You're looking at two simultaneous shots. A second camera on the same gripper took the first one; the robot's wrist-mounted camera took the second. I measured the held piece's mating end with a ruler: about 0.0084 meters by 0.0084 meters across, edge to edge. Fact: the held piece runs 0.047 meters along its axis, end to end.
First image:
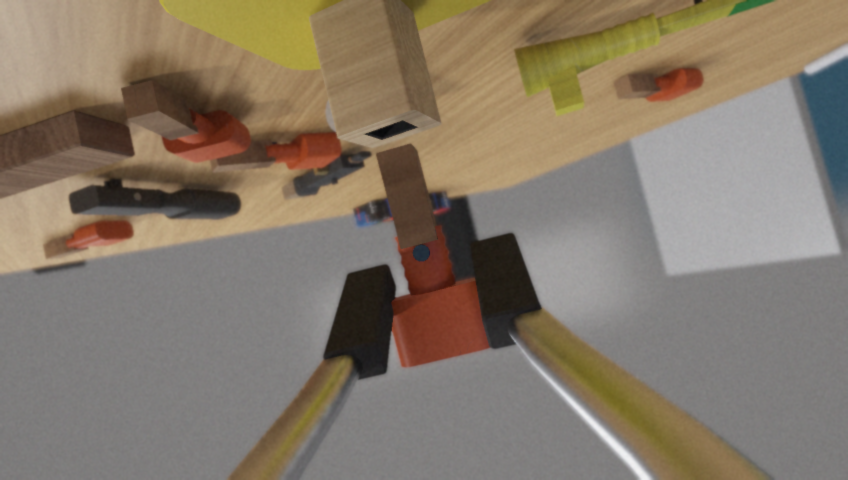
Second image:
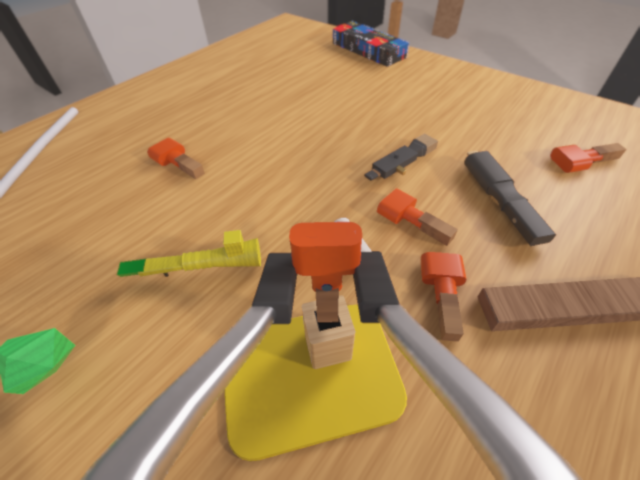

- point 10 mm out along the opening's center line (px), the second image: [327, 306]
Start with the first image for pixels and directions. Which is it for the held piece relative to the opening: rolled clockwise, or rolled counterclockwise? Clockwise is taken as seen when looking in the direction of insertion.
clockwise
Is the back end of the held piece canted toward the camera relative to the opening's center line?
no
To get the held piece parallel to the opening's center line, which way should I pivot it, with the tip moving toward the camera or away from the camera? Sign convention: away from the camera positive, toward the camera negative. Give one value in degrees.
2
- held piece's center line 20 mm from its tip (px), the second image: [326, 284]
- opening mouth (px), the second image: [327, 318]
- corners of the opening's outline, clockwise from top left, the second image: [314, 311], [335, 306], [340, 325], [319, 330]
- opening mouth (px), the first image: [391, 130]
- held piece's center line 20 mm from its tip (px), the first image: [419, 235]
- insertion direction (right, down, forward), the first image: [-0.24, -0.97, 0.06]
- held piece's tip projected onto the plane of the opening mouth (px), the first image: [391, 130]
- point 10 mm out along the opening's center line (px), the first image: [402, 172]
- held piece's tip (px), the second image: [327, 313]
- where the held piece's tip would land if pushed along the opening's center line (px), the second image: [327, 318]
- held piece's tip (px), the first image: [396, 150]
